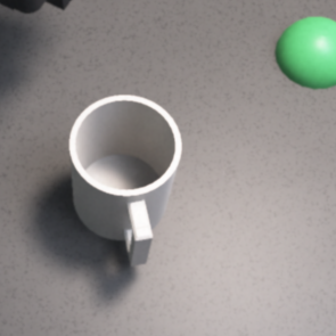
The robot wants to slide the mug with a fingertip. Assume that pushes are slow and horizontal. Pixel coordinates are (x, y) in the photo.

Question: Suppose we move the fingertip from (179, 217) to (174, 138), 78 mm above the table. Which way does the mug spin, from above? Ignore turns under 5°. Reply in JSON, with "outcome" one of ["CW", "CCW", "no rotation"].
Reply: {"outcome": "CCW"}
